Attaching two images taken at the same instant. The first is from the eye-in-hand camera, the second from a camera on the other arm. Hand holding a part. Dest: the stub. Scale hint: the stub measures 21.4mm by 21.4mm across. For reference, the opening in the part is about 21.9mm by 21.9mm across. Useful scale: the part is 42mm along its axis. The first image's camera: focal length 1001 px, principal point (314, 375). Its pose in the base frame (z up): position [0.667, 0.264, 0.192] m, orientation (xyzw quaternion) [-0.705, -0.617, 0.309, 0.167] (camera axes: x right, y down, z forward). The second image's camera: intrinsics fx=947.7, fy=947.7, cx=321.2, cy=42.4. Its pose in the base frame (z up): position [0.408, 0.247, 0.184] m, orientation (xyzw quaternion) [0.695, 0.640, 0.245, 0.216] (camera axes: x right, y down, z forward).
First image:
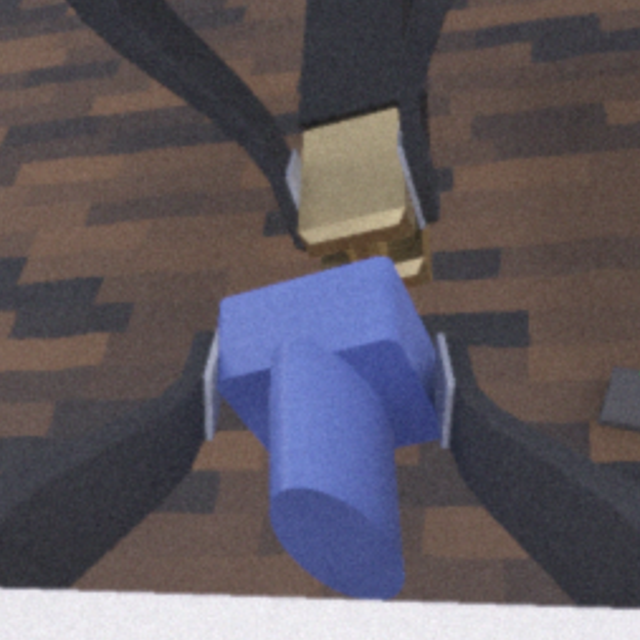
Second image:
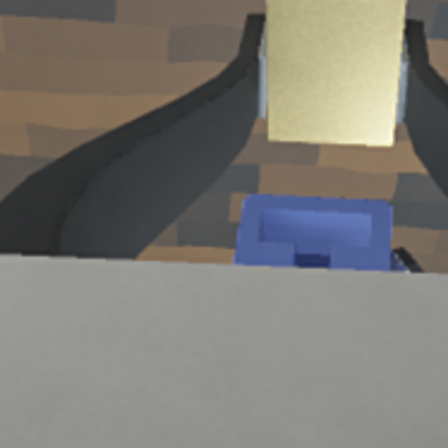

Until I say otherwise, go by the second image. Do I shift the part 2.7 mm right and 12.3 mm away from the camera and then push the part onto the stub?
Not yet. Swing the part's tail end 2.1 degrees left and 3.8 degrees towards the camera, pivoting on its leading end. Roll it 2.2 degrees clockwise, as seen from its tail end. Then make that move, and slide it straight on.

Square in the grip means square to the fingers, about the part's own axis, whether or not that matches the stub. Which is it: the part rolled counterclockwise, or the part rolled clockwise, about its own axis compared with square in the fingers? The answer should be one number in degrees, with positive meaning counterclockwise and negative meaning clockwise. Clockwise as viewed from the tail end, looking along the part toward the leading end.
21.5

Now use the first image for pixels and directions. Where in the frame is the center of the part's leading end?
(332, 330)

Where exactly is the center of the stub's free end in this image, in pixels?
(366, 265)

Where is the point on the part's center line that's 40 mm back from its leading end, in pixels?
(340, 540)

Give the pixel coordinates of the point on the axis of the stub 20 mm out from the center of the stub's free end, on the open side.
(366, 342)

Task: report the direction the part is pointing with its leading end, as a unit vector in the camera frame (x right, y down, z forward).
[-0.02, -0.81, 0.59]

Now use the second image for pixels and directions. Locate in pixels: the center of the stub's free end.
(331, 110)

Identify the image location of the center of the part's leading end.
(312, 257)

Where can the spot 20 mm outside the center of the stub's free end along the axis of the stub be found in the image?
(328, 185)

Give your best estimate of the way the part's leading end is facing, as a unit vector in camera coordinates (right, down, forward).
[-0.01, -0.75, -0.66]

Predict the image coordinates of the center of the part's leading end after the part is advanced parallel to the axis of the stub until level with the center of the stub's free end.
(314, 156)

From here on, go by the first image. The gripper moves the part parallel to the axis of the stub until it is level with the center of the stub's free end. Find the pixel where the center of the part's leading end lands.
(335, 223)

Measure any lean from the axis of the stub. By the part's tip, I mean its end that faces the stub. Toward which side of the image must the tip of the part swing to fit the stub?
Right

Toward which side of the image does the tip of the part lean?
Left
